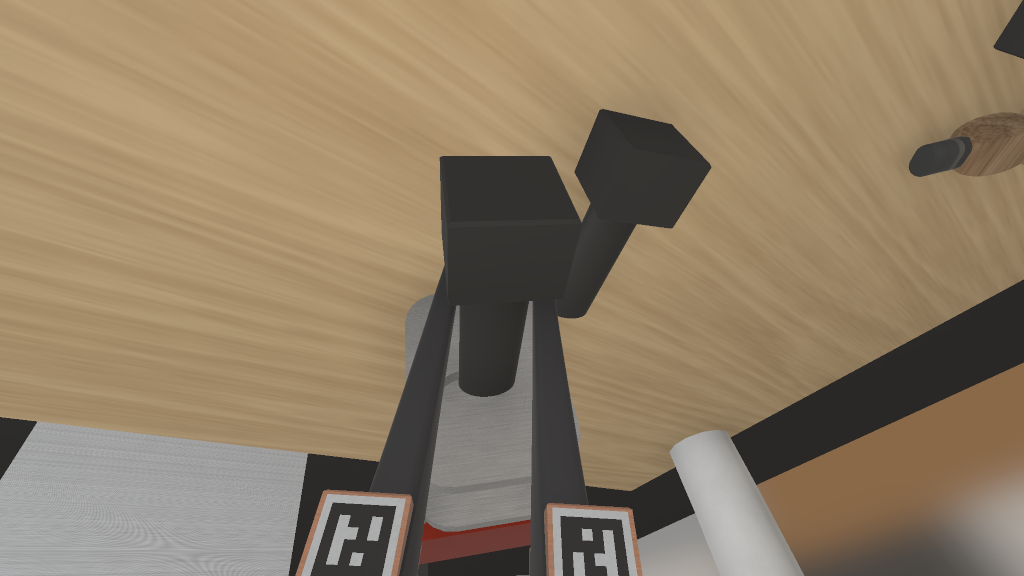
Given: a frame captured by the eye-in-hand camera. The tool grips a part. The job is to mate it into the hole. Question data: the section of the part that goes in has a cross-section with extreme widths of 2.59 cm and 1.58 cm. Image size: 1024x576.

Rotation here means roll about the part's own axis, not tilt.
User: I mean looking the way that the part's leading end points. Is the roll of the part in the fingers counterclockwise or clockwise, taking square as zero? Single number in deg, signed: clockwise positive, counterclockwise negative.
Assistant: -11

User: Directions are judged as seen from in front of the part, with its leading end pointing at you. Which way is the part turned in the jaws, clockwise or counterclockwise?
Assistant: clockwise

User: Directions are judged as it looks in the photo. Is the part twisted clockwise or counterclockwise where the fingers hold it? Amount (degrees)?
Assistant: counterclockwise, 11°

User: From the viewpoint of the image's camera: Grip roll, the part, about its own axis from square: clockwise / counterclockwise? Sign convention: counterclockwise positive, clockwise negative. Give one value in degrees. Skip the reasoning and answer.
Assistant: 11
